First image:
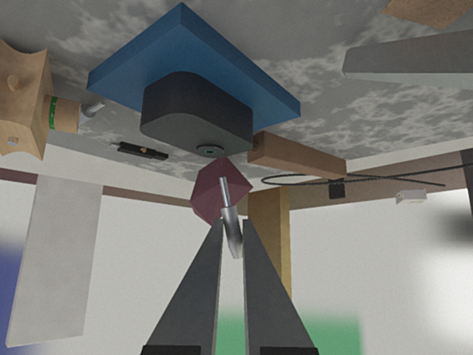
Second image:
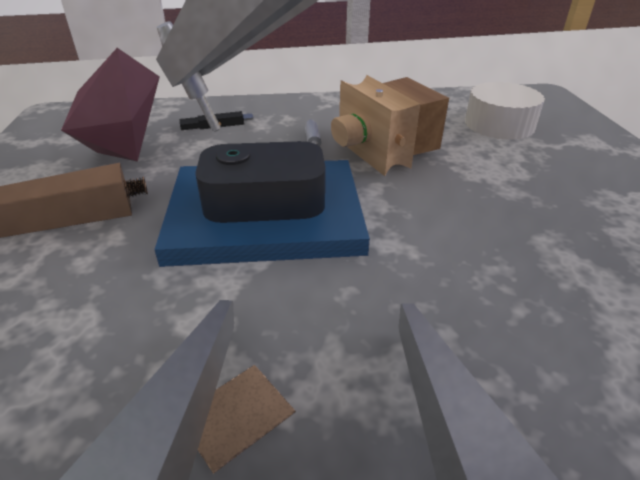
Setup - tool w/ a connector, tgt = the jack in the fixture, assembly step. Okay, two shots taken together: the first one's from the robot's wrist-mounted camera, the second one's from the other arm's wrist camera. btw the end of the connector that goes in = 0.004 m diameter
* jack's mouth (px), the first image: (209, 151)
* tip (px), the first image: (222, 176)
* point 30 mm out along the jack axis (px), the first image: (207, 201)
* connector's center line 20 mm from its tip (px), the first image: (229, 210)
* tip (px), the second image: (216, 129)
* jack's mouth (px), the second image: (232, 153)
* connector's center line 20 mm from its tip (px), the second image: (196, 89)
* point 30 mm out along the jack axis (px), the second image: (225, 92)
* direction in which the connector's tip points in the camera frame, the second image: [0.30, 0.72, 0.63]
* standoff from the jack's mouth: 15 mm
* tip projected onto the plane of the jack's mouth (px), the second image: (221, 159)
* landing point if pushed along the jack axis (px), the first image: (223, 152)
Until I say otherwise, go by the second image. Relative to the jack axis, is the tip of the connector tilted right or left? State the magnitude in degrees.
right, 18 degrees
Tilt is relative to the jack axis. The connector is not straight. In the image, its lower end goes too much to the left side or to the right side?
right
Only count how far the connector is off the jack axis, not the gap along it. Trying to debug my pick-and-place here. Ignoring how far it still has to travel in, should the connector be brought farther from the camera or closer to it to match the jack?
Farther
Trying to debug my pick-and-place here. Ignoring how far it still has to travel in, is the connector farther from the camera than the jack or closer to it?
Closer
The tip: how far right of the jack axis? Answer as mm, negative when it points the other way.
-6
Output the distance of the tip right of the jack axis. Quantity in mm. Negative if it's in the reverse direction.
-6
